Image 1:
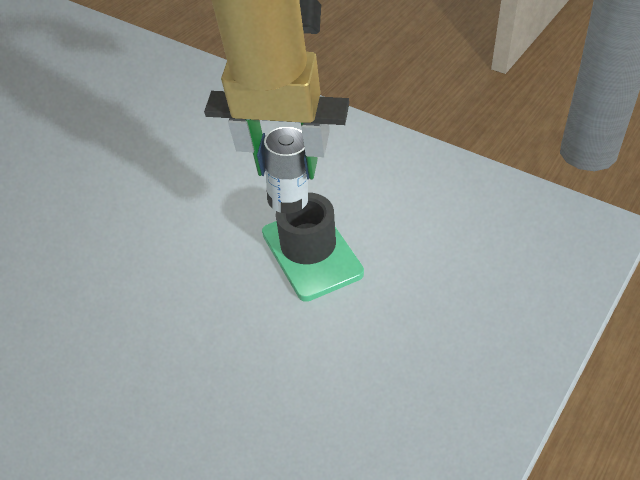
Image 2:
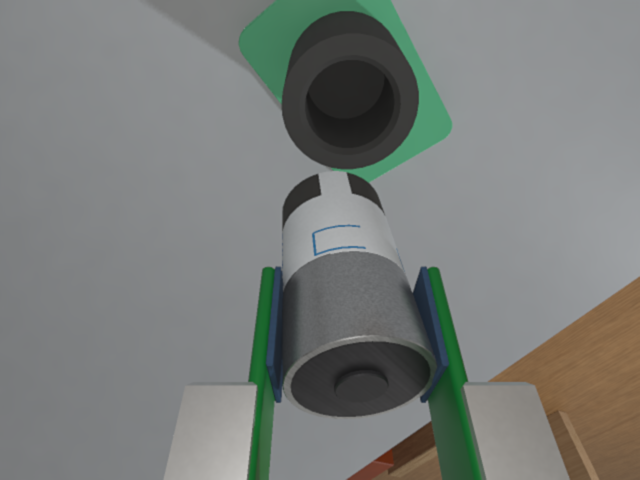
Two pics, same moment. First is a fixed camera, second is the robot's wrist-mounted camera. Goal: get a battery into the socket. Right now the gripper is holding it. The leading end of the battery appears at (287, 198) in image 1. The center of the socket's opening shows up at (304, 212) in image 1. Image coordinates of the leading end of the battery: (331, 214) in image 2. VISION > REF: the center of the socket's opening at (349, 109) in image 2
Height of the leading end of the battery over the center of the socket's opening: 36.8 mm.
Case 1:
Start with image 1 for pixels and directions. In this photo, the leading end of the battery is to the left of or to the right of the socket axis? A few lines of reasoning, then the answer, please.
Leading end at (287, 198), socket at (304, 212)
Gap along the axis ≈ 36.8 mm
Pushed straight in, it lands at (291, 229)
Its miss has a component of 14.9 px to the left
Scale that way ≈ 1.17 px/mm
Offset = 14.9 / 1.17 = 12.7 mm
Final answer: left
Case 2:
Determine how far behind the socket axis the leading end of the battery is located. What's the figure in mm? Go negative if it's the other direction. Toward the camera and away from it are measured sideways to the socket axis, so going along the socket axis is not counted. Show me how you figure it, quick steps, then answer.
Image 1: leading end at (287, 198), socket at (304, 212)
Image 2: leading end at (331, 214), socket at (349, 109)
Let g be the gap along the axis, d the offset away from image 1's camera, and s the offset to the right in image 1
s ≈ -12.8 mm
In image 1 it looks 12.6 mm out along the axis: 0.7 g + 0.71 d + 0.01 s = 12.6
In image 2 it looks 31.5 mm out along the axis: 0.37 g - 0.93 d - 0.08 s = 31.5
Solving: g = 36.6 mm, d = -18.2 mm
Final answer: -18.2
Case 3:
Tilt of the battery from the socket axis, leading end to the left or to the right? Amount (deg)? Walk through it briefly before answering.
Leading end at (287, 198)
50 mm back along its center line: (286, 152)
If it were straight, that would be at (281, 151)
The difference has a component of 5.1 px to the right
At about 1.33 px/mm, that's 5.1 / 1.33 = 3.8 mm
Its back end leans asin(3.8 / 50) = 4° that way, so its leading end points to the left
Final answer: left, 4°
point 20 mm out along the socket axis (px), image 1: (302, 196)
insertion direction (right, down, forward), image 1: [0.06, 0.67, 0.74]
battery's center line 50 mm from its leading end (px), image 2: (353, 340)
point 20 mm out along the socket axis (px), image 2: (353, 132)
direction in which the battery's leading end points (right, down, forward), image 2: [-0.08, -0.64, 0.76]
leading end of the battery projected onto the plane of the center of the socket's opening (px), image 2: (329, 160)
